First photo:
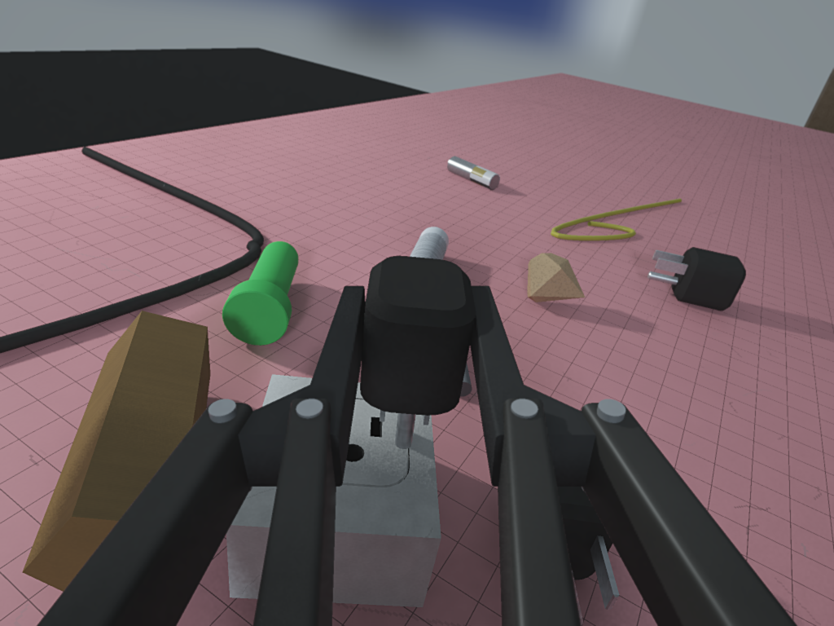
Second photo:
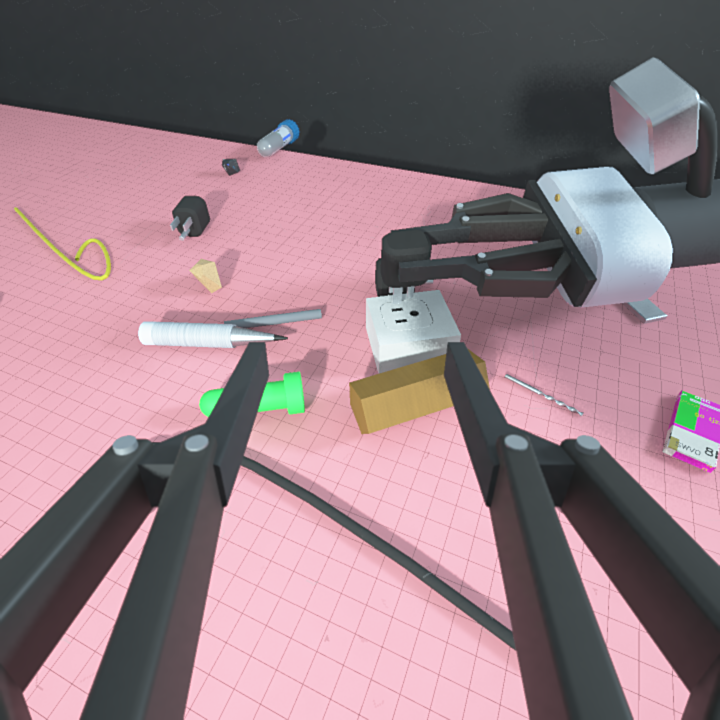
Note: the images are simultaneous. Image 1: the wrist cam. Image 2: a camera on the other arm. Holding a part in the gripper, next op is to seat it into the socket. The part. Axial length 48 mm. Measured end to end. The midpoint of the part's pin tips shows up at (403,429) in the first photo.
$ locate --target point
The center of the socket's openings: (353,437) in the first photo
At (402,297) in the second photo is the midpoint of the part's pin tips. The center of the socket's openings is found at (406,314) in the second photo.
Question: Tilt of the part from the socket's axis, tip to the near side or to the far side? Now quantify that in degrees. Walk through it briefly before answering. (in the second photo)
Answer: Tip at (402,297)
30 mm back along its center line: (404,262)
If it were straight, that would be at (404,261)
The difference has a component of 1.0 px to the near side
At about 0.84 px/mm, that's 1.0 / 0.84 = 1.2 mm
Its tail end leans asin(1.2 / 30) = 2° that way, so its tip points to the far side
Answer: far side, 2°

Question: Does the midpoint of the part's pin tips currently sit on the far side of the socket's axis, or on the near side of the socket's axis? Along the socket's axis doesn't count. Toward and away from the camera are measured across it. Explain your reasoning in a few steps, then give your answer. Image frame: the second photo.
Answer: The second photo: tip at (402,297), socket at (406,314)
The first photo: tip at (403,429), socket at (353,437)
Let g be the gap along the axis, d the offset away from the second photo's camera, and s the offset to the right in the second photo
s ≈ -4.0 mm
In the second photo it looks 12.2 mm out along the axis: 0.77 g + 0.64 d + 0.01 s = 12.2
In the first photo it looks 13.8 mm across the axis (right is positive): 0.96 d - 0.26 s = 13.8
Solving: g = 4.8 mm, d = 13.3 mm
Answer: far side
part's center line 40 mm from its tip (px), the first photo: (418,309)
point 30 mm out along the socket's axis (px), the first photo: (363,353)
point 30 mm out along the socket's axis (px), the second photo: (409,279)
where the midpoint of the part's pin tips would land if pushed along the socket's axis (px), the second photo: (401,302)
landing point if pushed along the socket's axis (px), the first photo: (401,441)

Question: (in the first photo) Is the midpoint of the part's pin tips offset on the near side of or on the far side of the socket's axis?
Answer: far side

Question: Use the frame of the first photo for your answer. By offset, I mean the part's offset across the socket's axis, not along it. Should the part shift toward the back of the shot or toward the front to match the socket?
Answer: Toward the front
